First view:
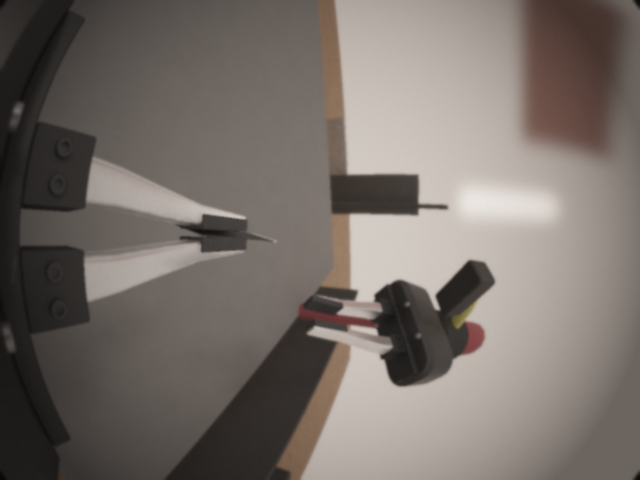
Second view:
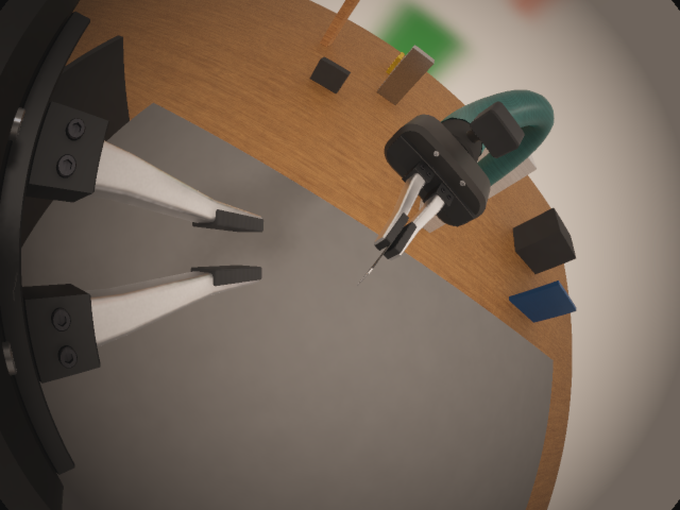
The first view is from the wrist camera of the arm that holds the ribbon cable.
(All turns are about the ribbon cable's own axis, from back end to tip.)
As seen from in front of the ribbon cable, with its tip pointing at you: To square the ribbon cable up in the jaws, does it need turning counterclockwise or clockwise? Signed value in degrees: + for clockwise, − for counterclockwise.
13
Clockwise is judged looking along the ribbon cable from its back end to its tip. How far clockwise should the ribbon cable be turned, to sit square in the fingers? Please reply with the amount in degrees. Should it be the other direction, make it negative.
-13
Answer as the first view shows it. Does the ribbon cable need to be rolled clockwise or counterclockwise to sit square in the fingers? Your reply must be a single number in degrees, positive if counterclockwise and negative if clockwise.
13
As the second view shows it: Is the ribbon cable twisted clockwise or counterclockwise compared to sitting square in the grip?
counterclockwise
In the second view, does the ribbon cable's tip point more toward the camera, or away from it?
toward
